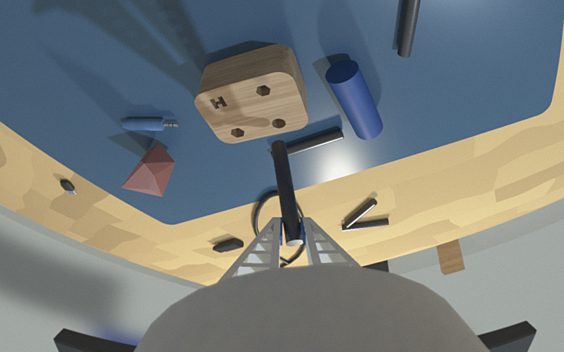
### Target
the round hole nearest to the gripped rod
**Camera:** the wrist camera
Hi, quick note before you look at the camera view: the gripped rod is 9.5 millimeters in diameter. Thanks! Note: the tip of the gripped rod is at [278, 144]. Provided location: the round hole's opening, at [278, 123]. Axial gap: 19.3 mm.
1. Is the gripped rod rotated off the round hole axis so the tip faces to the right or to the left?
left
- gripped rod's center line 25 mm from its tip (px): [283, 176]
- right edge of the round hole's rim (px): [285, 123]
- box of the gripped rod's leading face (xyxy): [271, 140, 285, 149]
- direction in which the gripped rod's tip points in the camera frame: [-0.14, -0.83, 0.55]
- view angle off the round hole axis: 46.0 degrees
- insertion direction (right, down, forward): [0.00, -0.83, 0.56]
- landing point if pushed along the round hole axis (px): [278, 123]
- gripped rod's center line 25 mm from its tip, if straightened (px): [278, 176]
